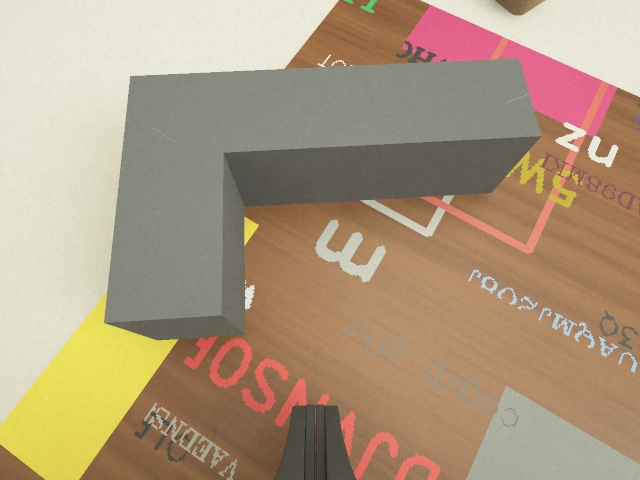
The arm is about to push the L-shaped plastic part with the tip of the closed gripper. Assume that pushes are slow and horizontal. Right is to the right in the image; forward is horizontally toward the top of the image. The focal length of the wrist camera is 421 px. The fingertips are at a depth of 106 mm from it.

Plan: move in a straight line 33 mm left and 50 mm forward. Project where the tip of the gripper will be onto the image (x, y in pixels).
[203, 227]

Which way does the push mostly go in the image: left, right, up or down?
up

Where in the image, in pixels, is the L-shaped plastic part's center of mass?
[293, 169]

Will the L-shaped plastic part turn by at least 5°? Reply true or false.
true
